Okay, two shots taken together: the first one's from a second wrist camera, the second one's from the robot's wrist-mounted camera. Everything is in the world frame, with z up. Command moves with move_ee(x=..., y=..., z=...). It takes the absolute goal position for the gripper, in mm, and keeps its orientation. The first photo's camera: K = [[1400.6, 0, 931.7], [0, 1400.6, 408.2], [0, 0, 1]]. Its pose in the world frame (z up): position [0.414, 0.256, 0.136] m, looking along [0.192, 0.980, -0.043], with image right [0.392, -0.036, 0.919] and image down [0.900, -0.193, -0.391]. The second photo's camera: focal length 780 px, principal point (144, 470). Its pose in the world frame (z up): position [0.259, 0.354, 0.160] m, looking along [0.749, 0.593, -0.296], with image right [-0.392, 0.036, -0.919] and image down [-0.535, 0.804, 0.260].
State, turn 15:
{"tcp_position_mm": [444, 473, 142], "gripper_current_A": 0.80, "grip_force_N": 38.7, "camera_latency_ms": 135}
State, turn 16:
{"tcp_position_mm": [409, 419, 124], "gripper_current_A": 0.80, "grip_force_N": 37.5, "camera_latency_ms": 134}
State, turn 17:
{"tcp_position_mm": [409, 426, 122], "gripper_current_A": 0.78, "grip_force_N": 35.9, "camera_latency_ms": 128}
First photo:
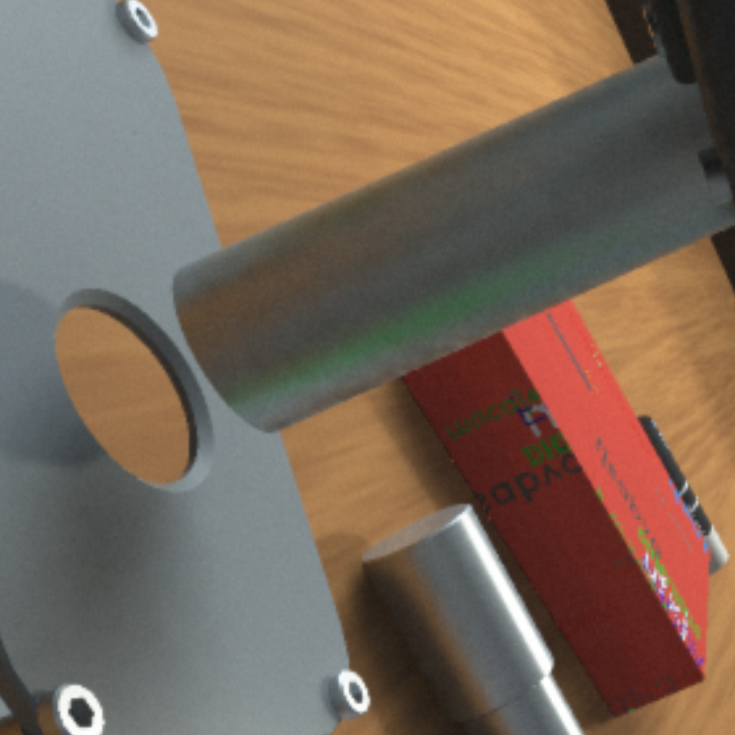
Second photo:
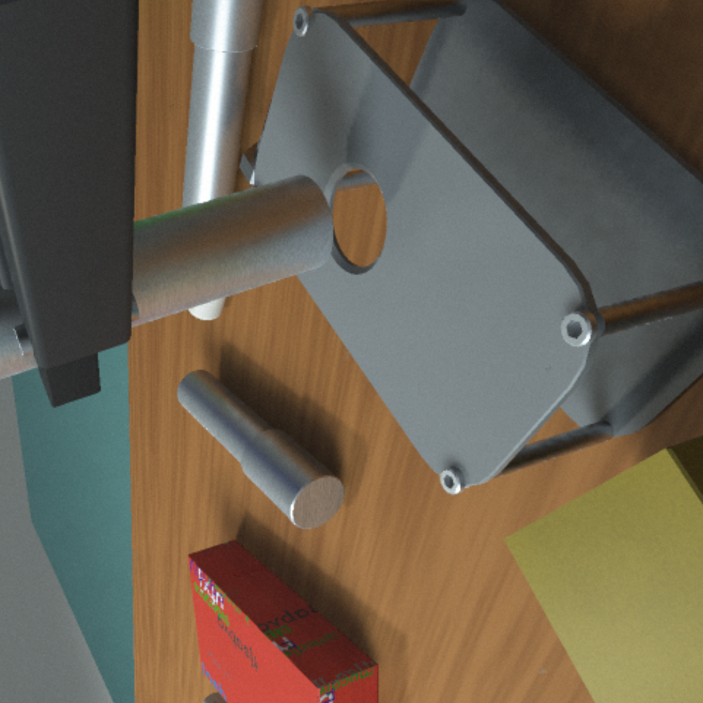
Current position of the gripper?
[409, 426, 122]
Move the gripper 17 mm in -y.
move_ee(x=409, y=409, z=122)
